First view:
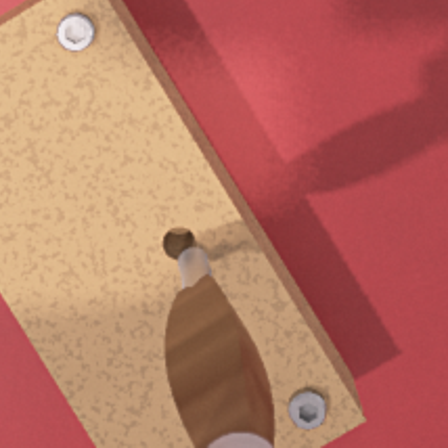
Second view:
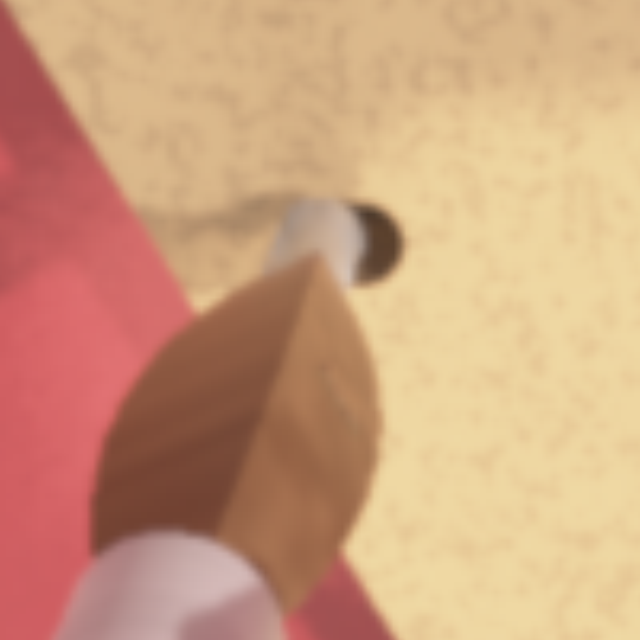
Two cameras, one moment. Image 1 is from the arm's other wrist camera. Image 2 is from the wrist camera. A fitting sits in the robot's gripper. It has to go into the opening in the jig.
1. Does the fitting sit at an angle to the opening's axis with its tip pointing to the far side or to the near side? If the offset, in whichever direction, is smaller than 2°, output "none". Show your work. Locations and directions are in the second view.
If it were straight, the fitting would be seen about 23° from end-on
It's seen about 22° from end-on
Its tail end leans 23 - 22 = 1° to the near side, so its tip points to the far side
Final answer: none

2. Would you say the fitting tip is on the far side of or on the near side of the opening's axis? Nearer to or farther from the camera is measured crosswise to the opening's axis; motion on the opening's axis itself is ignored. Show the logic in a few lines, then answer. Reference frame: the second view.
The second view: tip at [321, 236], opening at [358, 244]
The first view: tip at [193, 261], opening at [179, 243]
Let g be the gap along the axis, d the offset away from the second view's camera, and s the offset to the right in the second view
s ≈ -1.8 mm
In the second view it looks -0.2 mm out along the axis: 0.4 g + 0.92 d + 0.01 s = -0.2
In the first view it looks 2.1 mm out along the axis: 0.4 g - 0.91 d - 0.08 s = 2.1
Solving: g = 2.2 mm, d = -1.2 mm
Final answer: Near side
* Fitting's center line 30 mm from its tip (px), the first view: [225, 409]
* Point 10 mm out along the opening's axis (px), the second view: [349, 335]
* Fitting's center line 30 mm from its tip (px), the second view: [217, 519]
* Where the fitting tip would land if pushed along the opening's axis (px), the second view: [323, 216]
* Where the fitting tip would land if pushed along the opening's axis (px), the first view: [192, 253]

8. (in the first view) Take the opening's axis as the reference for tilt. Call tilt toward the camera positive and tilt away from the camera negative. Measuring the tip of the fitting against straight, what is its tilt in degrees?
+2°

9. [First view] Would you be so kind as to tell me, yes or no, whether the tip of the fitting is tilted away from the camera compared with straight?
No

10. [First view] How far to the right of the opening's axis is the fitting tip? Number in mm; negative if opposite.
1.6
